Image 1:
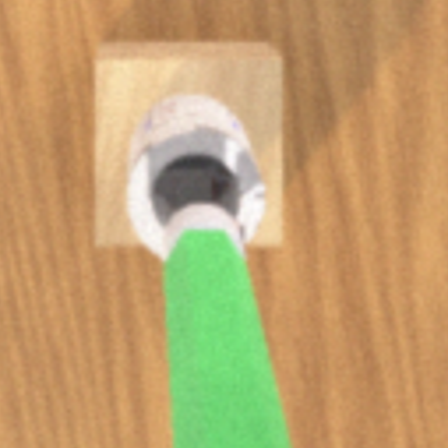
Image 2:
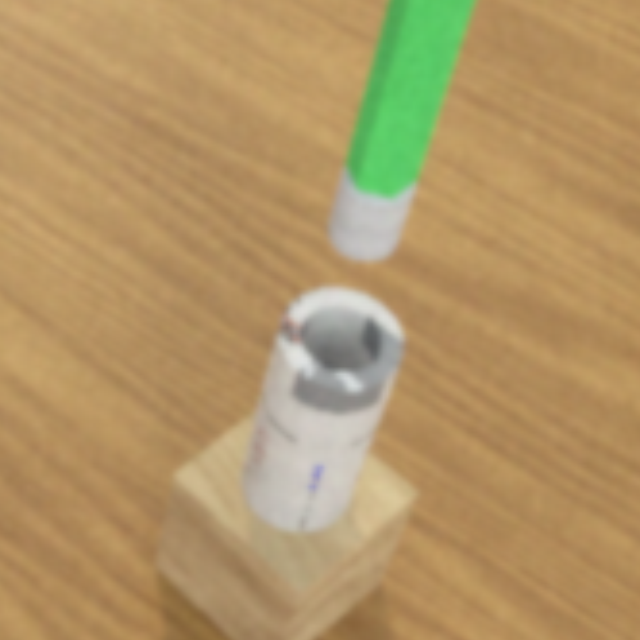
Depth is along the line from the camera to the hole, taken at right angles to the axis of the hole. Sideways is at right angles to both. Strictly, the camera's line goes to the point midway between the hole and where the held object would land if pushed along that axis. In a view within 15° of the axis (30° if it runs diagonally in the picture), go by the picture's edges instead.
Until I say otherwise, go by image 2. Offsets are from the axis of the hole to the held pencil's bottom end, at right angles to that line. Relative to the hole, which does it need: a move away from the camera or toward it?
toward
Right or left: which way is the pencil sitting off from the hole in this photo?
left
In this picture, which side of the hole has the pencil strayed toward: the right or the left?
It has strayed toward the left.
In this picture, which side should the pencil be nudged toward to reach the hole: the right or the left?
It should be nudged toward the right.
